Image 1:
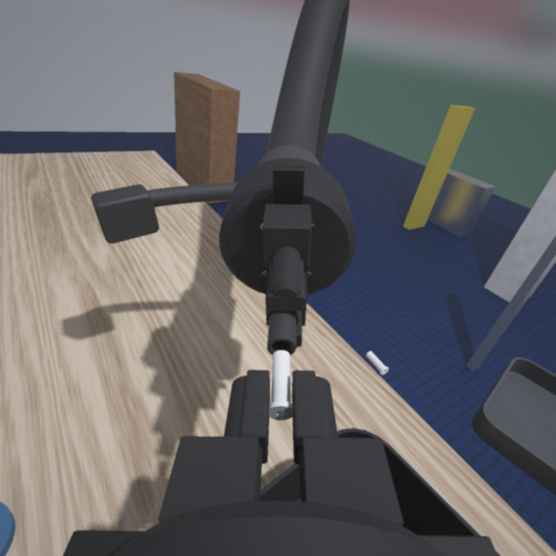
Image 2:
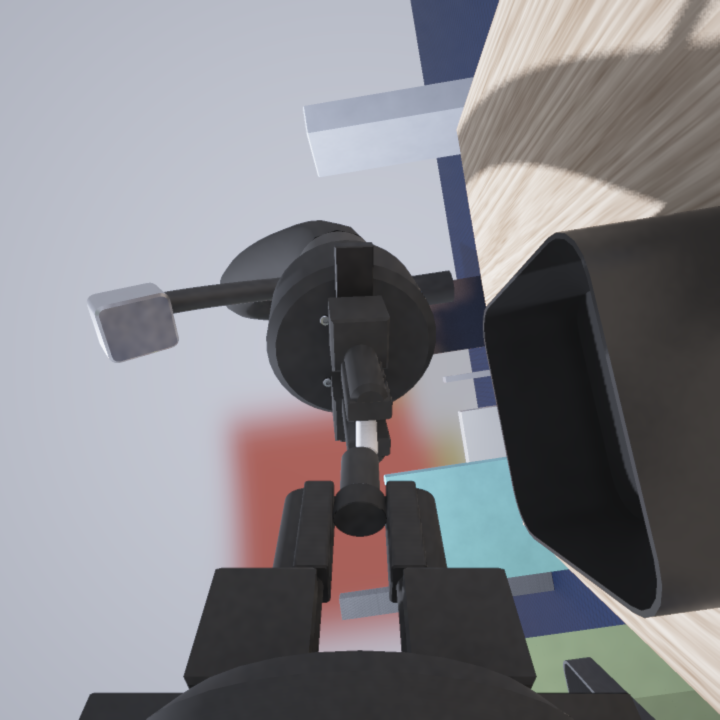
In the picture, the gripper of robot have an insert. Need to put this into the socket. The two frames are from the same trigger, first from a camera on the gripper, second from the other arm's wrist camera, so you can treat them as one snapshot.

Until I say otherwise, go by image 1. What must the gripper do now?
Move the insert 2 mm closer to the camera. Then slide it straight in.
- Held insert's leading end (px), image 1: (281, 356)
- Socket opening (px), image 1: (281, 348)
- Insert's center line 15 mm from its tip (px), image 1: (281, 386)
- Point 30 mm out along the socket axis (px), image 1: (279, 413)
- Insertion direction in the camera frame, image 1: [0.03, -0.62, 0.78]
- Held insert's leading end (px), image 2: (367, 455)
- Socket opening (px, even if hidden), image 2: (359, 460)
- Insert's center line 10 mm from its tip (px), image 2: (366, 436)
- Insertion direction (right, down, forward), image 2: [0.00, 0.53, -0.85]
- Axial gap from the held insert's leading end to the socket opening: 2 mm
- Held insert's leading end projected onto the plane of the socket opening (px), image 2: (367, 460)
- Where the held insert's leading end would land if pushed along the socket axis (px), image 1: (281, 351)
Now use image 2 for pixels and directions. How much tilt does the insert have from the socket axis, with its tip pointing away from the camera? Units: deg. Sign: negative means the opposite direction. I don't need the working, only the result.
-1
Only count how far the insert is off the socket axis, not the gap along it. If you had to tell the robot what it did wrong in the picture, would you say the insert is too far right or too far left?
I'd say it's too far right.
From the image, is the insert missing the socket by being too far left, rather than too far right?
No
